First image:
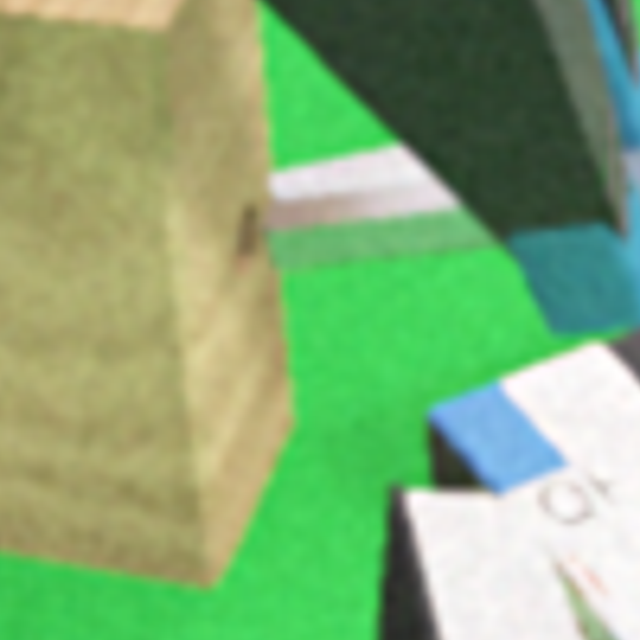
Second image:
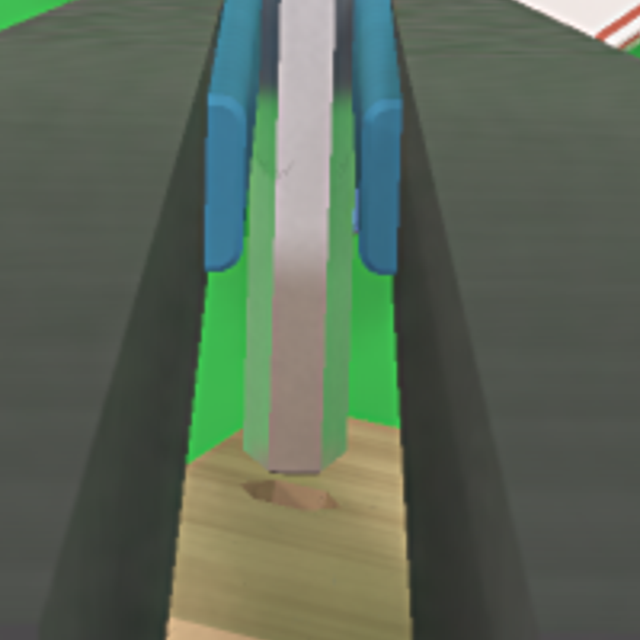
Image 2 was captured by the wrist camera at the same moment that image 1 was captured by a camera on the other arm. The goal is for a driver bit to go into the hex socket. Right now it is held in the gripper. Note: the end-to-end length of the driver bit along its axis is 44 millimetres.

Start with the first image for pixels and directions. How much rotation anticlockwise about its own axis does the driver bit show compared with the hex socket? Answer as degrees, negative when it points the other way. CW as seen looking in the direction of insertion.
15

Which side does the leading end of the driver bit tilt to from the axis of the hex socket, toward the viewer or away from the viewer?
Away

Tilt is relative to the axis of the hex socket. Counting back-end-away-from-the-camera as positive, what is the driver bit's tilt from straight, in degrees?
-5 degrees

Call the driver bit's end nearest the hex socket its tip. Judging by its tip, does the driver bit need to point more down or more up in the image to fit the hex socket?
up

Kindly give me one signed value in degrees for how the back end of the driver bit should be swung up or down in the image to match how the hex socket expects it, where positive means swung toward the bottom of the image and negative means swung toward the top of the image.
+14°

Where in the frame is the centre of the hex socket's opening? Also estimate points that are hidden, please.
x=246, y=241

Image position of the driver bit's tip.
x=275, y=238

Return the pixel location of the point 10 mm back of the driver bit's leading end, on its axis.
x=370, y=226

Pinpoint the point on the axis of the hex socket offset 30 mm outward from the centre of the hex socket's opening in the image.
x=541, y=282

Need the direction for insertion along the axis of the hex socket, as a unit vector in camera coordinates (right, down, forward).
[-0.95, -0.14, 0.29]

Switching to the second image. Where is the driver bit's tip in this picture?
x=294, y=456

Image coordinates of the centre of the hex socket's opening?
x=290, y=495

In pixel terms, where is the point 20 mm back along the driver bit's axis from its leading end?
x=302, y=202

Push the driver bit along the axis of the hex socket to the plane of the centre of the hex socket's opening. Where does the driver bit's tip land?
x=287, y=497

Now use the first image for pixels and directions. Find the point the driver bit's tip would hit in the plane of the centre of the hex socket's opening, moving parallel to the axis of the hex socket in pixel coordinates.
x=246, y=234

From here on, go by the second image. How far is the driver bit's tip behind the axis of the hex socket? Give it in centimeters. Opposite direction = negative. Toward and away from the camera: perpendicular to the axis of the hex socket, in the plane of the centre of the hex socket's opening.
-0.08

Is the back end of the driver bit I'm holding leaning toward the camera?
Yes.

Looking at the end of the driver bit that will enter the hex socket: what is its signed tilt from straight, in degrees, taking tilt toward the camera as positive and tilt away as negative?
-13°
